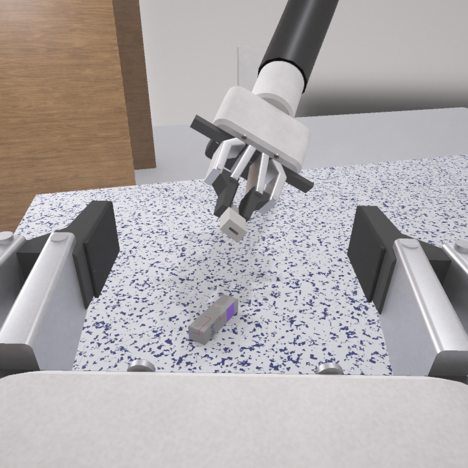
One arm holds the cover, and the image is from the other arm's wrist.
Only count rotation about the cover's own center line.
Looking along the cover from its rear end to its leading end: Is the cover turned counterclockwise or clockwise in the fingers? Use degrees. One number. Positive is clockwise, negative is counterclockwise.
-10

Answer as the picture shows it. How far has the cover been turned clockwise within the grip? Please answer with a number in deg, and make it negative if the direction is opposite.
10

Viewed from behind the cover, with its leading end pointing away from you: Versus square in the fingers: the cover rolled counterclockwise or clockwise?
counterclockwise
